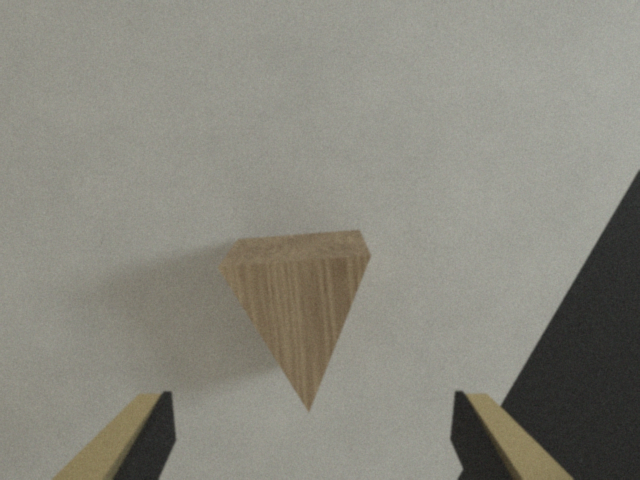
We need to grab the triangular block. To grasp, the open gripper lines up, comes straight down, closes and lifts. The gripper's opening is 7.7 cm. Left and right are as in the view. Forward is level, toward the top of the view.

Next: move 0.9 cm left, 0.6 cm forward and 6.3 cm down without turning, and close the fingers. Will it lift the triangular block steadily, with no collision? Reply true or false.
true

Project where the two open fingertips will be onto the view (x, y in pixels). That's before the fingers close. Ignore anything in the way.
[201, 304] and [385, 304]

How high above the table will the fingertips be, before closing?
3.8 cm

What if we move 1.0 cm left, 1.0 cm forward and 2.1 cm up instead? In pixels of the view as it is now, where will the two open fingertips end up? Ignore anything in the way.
[93, 438] and [438, 437]

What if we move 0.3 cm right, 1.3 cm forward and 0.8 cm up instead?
[171, 391] and [477, 390]

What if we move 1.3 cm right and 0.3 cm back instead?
[222, 425] and [496, 424]
